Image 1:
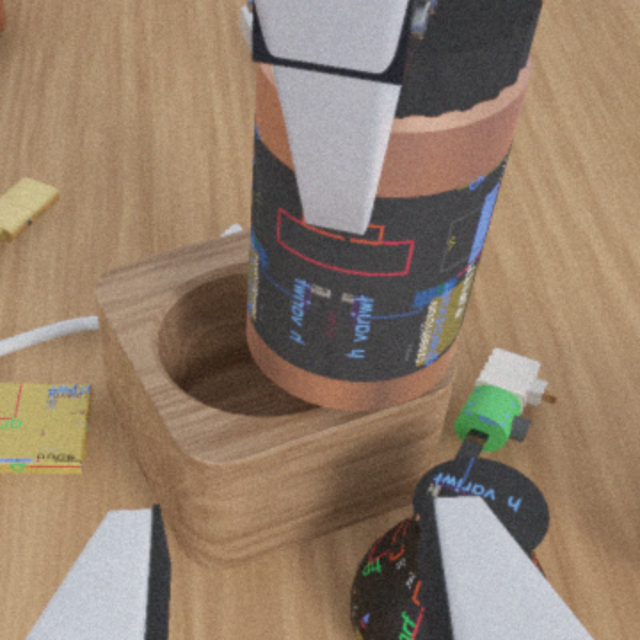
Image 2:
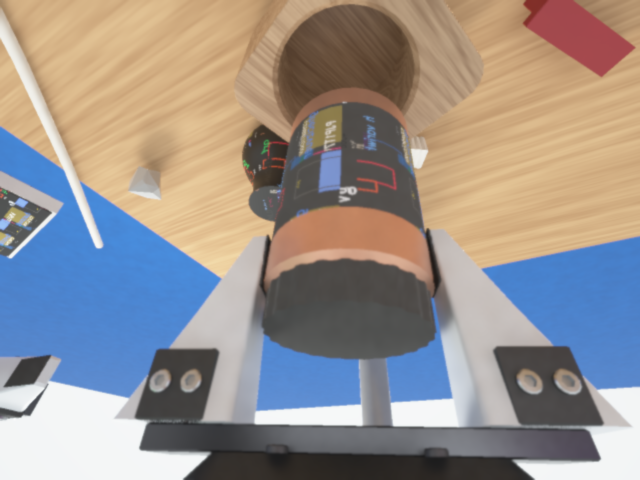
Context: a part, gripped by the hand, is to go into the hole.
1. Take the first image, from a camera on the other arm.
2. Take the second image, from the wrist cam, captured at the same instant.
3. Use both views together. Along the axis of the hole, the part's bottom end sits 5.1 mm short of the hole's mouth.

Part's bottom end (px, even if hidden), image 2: (348, 141)
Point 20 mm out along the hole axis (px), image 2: (346, 112)
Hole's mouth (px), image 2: (345, 86)
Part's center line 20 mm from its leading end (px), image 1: (358, 280)
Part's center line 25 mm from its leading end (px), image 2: (347, 177)
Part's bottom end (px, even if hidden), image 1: (349, 337)
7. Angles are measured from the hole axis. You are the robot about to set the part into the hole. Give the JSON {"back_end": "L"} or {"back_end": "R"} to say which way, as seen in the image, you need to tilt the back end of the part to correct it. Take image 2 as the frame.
{"back_end": "R"}
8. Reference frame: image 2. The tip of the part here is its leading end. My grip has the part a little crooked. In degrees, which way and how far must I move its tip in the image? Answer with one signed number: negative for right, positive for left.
2°
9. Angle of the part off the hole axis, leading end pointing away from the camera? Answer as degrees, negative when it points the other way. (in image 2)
-1
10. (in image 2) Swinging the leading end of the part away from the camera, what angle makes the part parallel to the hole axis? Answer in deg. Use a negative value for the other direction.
1
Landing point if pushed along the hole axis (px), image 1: (347, 351)
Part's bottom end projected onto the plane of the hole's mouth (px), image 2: (347, 134)
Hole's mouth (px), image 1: (262, 334)
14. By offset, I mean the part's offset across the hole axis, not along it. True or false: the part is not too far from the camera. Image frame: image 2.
False
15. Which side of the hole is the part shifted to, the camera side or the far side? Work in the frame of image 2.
The far side, 24 mm.
